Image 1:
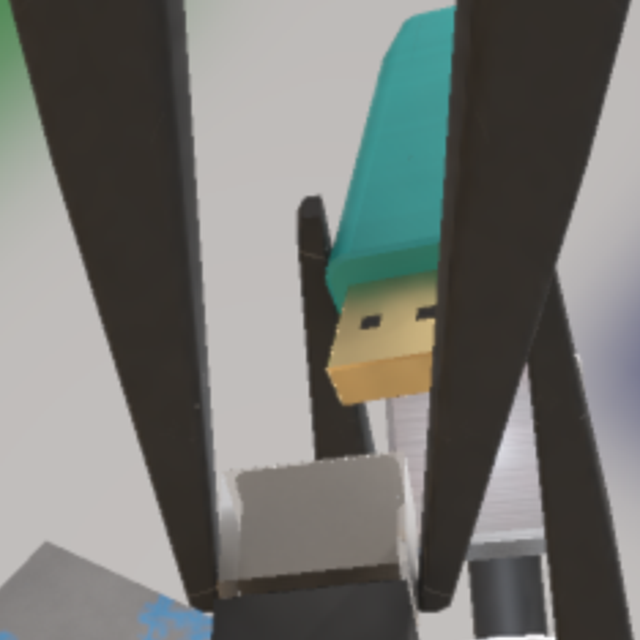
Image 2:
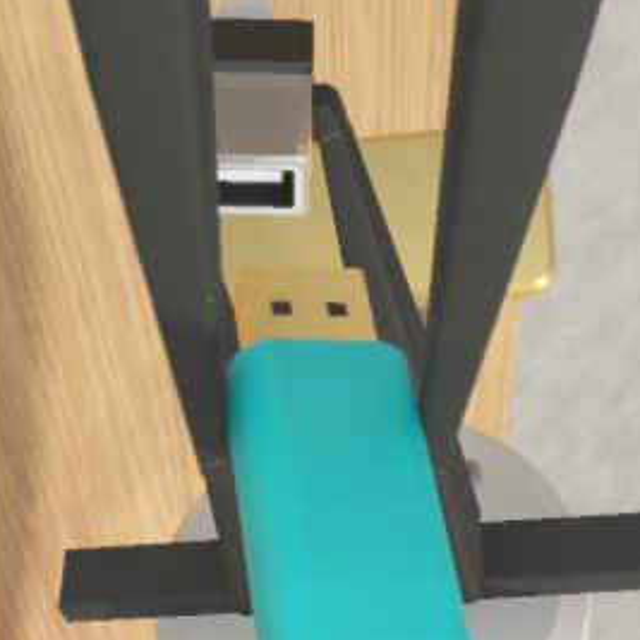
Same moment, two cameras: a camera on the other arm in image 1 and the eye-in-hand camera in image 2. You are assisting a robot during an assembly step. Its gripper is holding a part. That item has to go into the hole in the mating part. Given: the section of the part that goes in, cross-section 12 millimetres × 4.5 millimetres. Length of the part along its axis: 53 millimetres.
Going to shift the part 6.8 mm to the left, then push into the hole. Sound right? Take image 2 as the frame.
No. Swing the part's tail end 9 degrees to the left, pivoting on its leading end. Turn it 10 degrees anticlockwise, as seen from its tail end. Then make that move, and push it straight in.

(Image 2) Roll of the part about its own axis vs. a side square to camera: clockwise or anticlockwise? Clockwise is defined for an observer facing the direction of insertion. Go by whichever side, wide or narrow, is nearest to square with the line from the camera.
clockwise

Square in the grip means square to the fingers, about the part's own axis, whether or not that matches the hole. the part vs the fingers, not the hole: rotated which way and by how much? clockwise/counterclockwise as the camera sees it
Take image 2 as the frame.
clockwise, 10°

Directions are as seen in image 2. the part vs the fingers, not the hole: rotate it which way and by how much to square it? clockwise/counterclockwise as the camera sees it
counterclockwise, 10°

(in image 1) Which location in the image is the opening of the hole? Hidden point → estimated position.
(320, 490)

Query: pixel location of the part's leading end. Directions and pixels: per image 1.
(397, 379)

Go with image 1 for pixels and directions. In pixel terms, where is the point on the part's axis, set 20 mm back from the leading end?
(427, 238)

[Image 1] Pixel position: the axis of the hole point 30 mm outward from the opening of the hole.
(324, 271)

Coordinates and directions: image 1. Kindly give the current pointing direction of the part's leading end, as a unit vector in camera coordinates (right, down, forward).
[-0.17, 0.78, -0.61]

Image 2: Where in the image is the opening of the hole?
(232, 187)

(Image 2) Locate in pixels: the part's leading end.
(297, 282)

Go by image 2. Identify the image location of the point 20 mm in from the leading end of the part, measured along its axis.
(326, 444)

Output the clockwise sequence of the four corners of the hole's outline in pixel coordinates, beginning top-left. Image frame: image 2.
(168, 166), (295, 169), (295, 208), (171, 205)

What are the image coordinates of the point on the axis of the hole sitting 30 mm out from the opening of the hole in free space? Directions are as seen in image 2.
(214, 418)

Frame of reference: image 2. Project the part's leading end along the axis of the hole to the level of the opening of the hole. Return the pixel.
(300, 194)

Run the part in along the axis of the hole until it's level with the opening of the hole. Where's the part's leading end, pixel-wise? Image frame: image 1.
(399, 475)

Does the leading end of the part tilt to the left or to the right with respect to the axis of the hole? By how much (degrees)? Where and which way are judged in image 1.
9 degrees left

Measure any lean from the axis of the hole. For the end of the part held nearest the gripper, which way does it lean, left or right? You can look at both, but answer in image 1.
right
